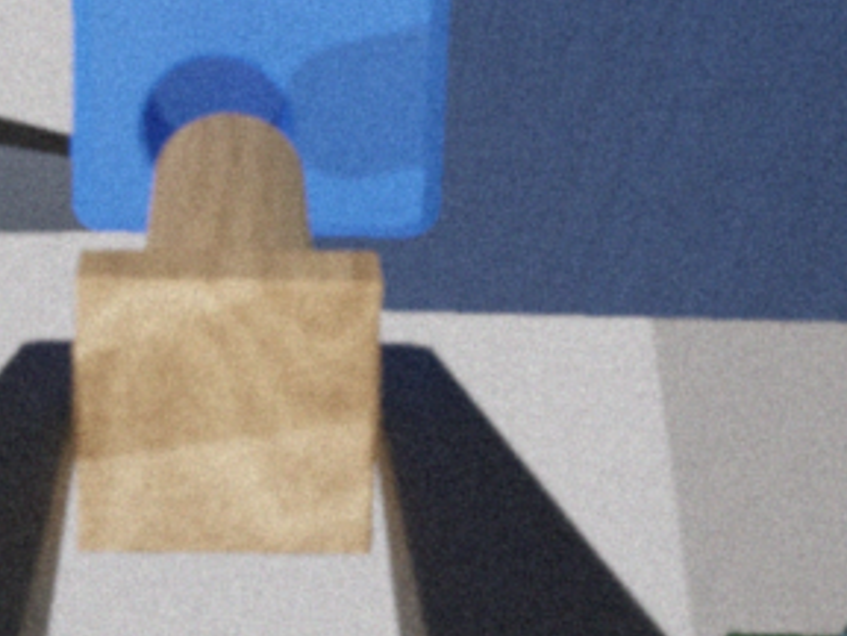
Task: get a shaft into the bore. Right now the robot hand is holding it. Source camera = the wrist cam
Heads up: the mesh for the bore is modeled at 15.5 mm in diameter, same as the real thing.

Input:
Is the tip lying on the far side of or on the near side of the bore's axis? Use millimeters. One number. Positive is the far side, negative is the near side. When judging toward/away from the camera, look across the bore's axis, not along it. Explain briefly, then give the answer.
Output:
Tip at (229, 179), bore at (217, 129)
Gap along the axis ≈ 11.8 mm
Pushed straight in, it lands at (230, 138)
Its miss has a component of 8.8 px to the far side
Scale that way ≈ 9.12 px/mm
Offset = 8.8 / 9.12 = 1.0 mm
So: 1.0
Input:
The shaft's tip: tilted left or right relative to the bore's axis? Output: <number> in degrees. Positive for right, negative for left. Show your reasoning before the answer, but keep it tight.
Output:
Tip at (229, 179)
30 mm back along its center line: (227, 315)
If it were straight, that would be at (227, 315)
The difference has a component of 0.0 px right
At about 12.45 px/mm, that's 0.0 / 12.45 = 0.0 mm
Its back end leans asin(0.0 / 30) = 0° that way
So: 0
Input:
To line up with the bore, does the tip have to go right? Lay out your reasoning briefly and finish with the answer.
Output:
Tip at (229, 179), bore at (217, 129)
Gap along the axis ≈ 11.8 mm
Pushed straight in, it lands at (230, 138)
Its miss has a component of 13.1 px right
Scale that way ≈ 9.62 px/mm
Offset = 13.1 / 9.62 = 1.4 mm
So: No
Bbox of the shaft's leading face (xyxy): [171, 124, 288, 234]
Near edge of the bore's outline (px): (219, 58)
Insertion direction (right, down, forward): [0.00, -0.24, 0.97]
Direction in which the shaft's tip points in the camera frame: [0.00, -0.24, 0.97]
